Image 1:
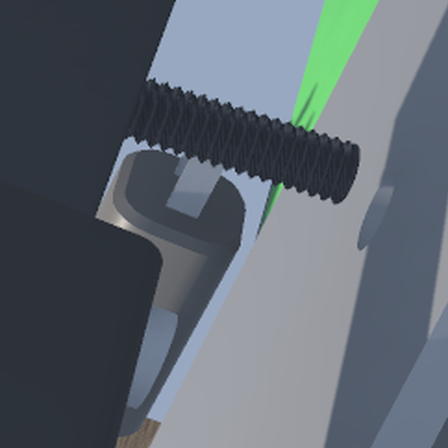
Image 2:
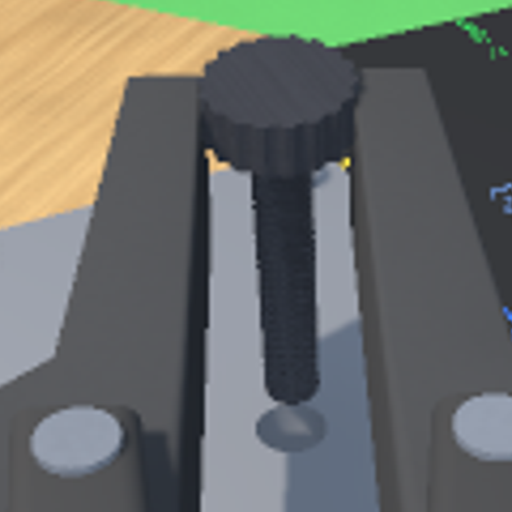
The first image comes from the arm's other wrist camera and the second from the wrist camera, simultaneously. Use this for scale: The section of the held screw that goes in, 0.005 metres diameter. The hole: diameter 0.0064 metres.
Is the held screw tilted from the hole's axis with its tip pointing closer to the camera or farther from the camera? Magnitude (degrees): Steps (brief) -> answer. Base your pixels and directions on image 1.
Tip at (348, 174)
10 mm back along its center line: (223, 135)
If it were straight, that would be at (226, 123)
The difference has a component of 1.3 px closer to the camera
At about 1.59 px/mm, that's 1.3 / 1.59 = 0.8 mm
Its rear end leans asin(0.8 / 10) = 5° that way, so its tip points farther from the camera
So: Farther, 5°

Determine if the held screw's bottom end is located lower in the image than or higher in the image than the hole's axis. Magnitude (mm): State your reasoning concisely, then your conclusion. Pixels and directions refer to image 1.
Tip at (348, 174), hole at (376, 211)
Gap along the axis ≈ 2.8 mm
Pushed straight in, it lands at (381, 188)
Its miss has a component of 22.6 px up in the image
Scale that way ≈ 13.3 px/mm
Offset = 22.6 / 13.3 = 1.7 mm
So: Higher, 1.7 mm

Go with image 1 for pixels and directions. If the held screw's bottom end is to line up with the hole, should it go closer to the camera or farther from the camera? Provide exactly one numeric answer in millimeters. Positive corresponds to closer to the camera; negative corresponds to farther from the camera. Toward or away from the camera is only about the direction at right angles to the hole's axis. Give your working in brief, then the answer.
Image 1: tip at (348, 174), hole at (376, 211)
Image 2: tip at (292, 386), hole at (291, 427)
Let g be the gap along the axis, d the offset away from image 1's camera, and s the offset downward in image 1
s ≈ -1.7 mm
In image 1 it looks 3.1 mm out along the axis: 0.98 g + 0.21 d = 3.1
In image 2 it looks 0.1 mm across the axis (right is positive): -0.67 d - 0.74 s = 0.1
Solving: g = 2.8 mm, d = 1.7 mm
So: 1.7

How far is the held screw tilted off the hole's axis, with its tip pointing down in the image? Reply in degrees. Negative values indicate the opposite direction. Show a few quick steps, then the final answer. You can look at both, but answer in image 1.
Tip at (348, 174)
10 mm back along its center line: (223, 135)
If it were straight, that would be at (226, 123)
The difference has a component of 12.6 px down in the image
At about 13.63 px/mm, that's 12.6 / 13.63 = 0.9 mm
Its rear end leans asin(0.9 / 10) = 5° that way, so its tip points up in the image
So: -5

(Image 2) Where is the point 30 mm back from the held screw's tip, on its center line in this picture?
(279, 118)

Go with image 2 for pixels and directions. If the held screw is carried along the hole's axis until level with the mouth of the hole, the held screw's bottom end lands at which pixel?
(292, 409)
